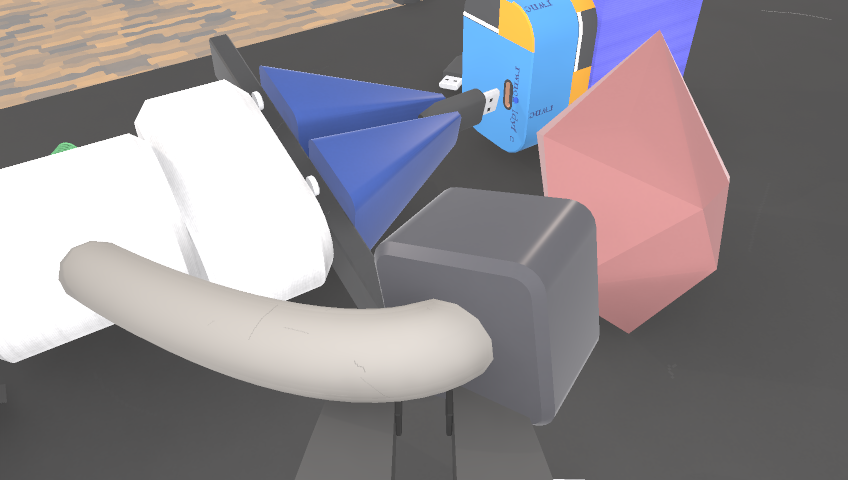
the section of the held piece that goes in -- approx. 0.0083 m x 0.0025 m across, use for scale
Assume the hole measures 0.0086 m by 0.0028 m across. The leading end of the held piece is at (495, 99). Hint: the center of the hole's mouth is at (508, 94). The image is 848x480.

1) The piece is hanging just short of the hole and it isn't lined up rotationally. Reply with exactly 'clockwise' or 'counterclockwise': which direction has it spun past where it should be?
clockwise
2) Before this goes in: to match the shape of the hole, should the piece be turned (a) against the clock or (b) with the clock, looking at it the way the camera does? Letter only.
a
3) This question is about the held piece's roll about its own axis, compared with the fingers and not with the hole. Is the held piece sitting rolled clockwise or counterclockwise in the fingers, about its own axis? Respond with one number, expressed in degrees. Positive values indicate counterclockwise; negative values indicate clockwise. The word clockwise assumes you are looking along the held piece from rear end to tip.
0
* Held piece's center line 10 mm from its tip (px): (470, 108)
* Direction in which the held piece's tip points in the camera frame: [0.82, -0.38, 0.43]
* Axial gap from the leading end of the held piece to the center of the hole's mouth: 0.0048 m
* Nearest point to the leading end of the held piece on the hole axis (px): (495, 99)
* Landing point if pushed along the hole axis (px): (508, 95)
